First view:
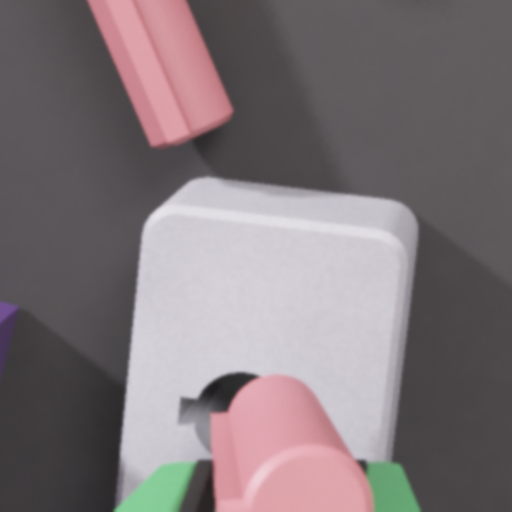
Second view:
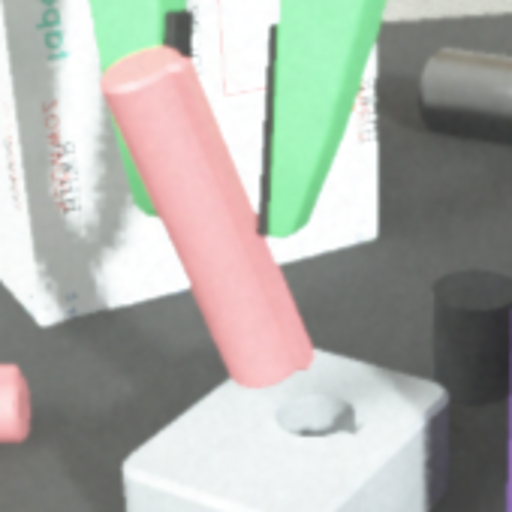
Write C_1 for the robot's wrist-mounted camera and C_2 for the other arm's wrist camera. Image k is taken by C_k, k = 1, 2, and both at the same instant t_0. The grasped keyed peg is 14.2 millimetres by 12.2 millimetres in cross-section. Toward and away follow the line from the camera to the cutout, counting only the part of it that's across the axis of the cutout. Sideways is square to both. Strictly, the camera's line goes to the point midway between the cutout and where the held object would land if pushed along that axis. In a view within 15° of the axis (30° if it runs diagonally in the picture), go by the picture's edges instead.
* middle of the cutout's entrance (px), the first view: (241, 418)
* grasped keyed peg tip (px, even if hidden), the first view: (275, 421)
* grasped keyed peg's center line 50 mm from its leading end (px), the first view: (304, 503)
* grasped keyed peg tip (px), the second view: (269, 367)
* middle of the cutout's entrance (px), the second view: (315, 415)
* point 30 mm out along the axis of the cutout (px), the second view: (309, 247)
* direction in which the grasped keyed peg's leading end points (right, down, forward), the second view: [0.31, 0.79, 0.53]
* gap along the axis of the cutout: 9.3 mm
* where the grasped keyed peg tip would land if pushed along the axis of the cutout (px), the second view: (271, 417)
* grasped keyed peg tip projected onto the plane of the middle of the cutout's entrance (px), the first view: (287, 396)
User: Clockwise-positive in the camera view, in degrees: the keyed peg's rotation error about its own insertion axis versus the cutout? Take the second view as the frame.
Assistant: -7.2°
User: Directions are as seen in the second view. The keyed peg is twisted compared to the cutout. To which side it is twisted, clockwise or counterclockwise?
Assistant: Counterclockwise
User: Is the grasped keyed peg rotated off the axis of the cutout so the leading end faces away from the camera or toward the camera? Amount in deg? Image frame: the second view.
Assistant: away, 4.8 degrees
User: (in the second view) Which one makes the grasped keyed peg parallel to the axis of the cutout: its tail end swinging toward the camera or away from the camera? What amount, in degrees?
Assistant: away, 4.8 degrees
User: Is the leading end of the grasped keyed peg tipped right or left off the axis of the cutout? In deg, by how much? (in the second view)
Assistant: right, 17.3 degrees
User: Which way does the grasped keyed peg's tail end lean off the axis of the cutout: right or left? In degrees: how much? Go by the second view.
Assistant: left, 17.3 degrees
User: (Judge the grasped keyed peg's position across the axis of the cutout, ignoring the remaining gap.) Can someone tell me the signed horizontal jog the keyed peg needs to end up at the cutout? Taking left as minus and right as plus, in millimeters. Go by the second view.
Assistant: +7.0 mm
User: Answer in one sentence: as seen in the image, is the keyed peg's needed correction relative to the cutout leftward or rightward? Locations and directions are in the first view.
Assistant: Its needed correction is leftward.
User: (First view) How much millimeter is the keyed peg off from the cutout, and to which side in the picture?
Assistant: 4.2 mm to the right
